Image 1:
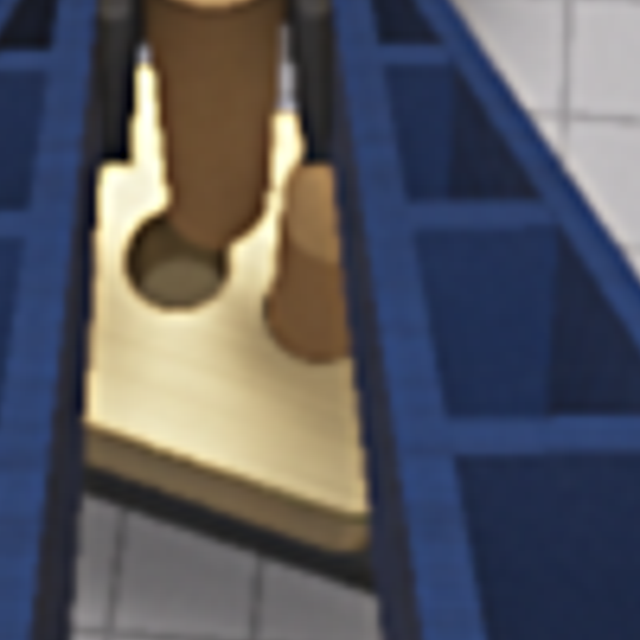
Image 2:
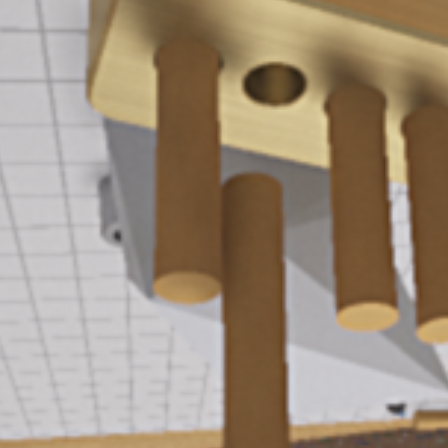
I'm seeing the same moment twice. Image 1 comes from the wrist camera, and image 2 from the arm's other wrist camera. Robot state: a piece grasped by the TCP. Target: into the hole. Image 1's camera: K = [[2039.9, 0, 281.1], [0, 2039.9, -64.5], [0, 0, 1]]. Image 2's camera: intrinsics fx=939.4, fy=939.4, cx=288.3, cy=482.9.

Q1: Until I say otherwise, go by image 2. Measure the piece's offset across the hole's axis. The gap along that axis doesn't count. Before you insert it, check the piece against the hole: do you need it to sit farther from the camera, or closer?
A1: Closer
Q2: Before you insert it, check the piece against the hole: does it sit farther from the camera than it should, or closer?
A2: Farther
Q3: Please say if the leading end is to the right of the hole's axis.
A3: no
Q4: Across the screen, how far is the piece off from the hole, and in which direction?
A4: 3.9 mm to the left
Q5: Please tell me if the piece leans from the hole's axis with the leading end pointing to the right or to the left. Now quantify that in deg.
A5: 0°
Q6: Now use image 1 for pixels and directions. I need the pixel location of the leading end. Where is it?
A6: [218, 194]
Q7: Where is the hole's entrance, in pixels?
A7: [177, 258]
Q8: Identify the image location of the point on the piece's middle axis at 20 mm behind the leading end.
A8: [216, 125]
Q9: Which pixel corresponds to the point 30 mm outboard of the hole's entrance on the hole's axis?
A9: [169, 169]
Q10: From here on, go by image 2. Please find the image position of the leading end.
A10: [251, 190]
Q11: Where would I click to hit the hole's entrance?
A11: [274, 86]
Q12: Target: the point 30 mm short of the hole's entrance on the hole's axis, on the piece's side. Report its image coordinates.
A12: [279, 256]
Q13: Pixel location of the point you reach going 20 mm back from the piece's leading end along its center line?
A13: [254, 309]
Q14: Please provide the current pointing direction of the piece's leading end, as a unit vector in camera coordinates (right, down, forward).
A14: [-0.03, -0.96, 0.28]
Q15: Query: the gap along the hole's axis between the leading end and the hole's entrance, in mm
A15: 18.0
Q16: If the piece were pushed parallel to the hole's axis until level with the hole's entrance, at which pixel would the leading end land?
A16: [250, 91]
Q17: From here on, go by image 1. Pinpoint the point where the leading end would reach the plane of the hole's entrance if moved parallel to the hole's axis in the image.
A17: [219, 245]
